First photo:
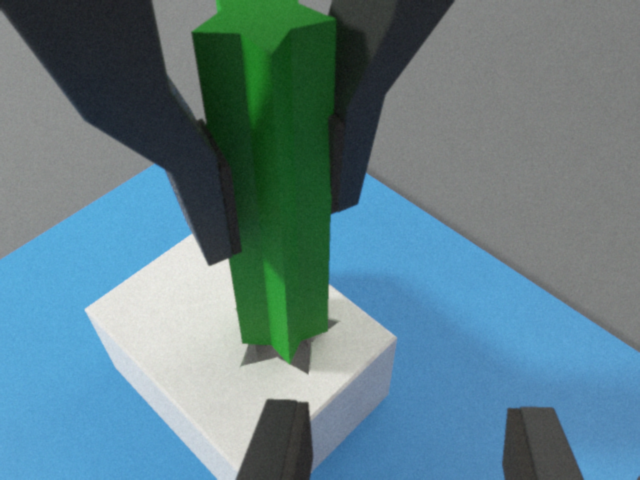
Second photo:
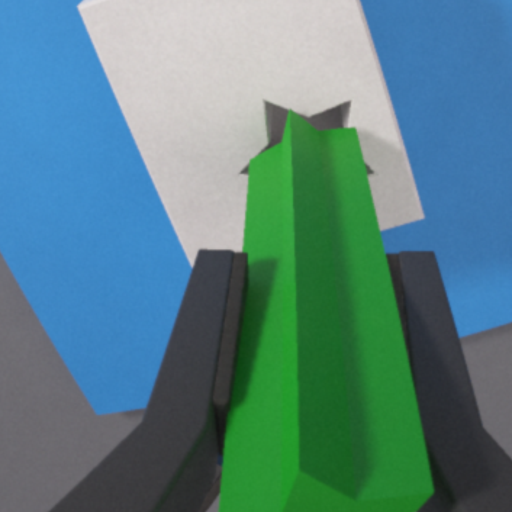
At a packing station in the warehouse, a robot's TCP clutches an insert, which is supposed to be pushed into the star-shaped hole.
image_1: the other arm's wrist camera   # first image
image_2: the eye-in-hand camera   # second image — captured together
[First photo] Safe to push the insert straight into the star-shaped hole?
No. Twist the insert 17.9° counterclockwise, as seen from its back end. Then guide it straight in.
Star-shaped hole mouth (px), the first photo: (283, 329)
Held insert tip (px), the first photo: (283, 326)
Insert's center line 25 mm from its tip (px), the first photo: (278, 247)
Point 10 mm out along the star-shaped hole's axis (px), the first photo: (280, 302)
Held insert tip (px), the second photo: (307, 158)
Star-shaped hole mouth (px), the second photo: (307, 154)
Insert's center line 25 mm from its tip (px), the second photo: (314, 244)
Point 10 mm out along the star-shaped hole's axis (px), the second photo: (308, 185)
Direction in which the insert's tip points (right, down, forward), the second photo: [0.07, -0.32, 0.94]
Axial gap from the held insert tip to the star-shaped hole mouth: 0.14 cm
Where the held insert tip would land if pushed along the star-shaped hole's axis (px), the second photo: (307, 154)
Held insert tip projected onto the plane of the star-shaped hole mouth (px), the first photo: (283, 329)
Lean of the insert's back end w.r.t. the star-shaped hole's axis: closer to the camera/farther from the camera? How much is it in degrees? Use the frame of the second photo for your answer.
0.5° closer
